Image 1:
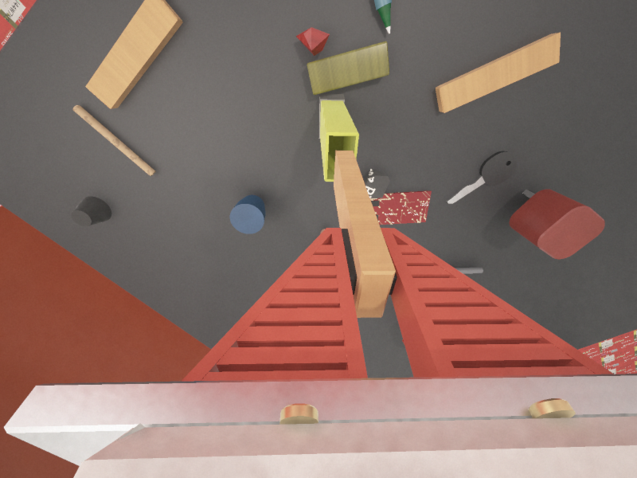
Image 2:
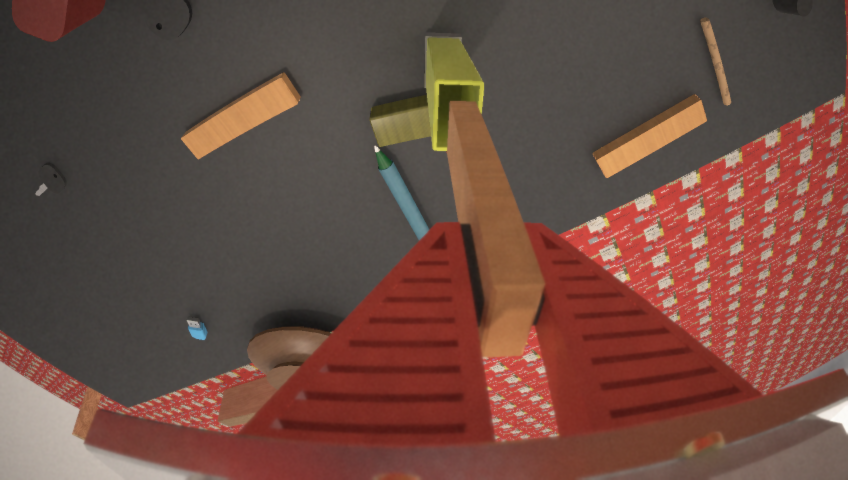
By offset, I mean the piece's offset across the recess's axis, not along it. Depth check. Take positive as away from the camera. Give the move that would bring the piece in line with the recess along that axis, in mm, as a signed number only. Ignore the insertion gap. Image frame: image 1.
-1
